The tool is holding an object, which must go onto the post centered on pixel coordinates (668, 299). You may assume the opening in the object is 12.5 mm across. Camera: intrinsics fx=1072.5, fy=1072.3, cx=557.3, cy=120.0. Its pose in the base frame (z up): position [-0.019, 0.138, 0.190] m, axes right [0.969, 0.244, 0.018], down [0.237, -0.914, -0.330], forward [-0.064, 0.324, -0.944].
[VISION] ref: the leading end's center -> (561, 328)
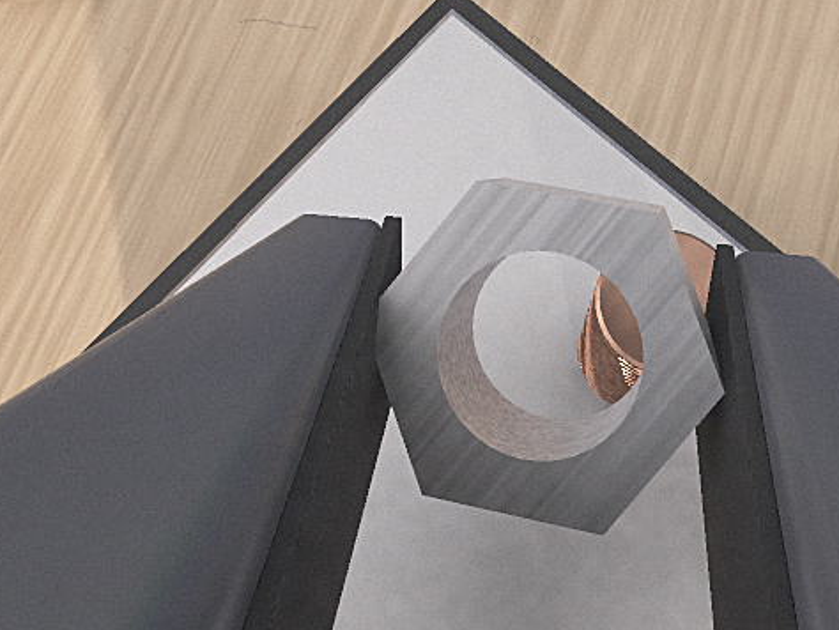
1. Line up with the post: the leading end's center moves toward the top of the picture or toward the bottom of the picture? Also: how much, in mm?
up, 4 mm
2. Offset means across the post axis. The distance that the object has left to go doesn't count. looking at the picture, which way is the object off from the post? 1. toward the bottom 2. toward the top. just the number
1
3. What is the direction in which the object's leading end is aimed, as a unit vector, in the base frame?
[0.07, 0.32, -0.94]
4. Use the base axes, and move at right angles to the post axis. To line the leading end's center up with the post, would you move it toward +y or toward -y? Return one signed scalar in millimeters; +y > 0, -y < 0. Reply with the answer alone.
6
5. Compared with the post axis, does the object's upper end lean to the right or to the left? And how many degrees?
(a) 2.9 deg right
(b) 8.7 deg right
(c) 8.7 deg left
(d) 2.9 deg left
c
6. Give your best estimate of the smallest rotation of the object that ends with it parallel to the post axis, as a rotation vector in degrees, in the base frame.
[-19, 4, 0]
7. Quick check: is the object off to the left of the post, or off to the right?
It's off to the left.
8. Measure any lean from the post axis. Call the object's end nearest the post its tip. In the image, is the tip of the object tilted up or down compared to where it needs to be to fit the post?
up
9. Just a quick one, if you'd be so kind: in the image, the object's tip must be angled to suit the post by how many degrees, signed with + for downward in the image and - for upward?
+17.0°
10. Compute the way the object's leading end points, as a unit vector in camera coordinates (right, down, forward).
[0.13, 0.04, 0.99]
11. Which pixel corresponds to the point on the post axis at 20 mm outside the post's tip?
(705, 243)
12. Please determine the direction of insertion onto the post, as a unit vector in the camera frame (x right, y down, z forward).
[-0.02, 0.33, 0.94]
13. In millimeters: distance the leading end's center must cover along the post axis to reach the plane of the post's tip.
Can't tell exactly from nearly end-on: roughly 8 to 19 mm. A side view would help.
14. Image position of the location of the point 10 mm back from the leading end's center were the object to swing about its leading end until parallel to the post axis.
(564, 304)
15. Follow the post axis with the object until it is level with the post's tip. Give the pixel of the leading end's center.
(558, 347)
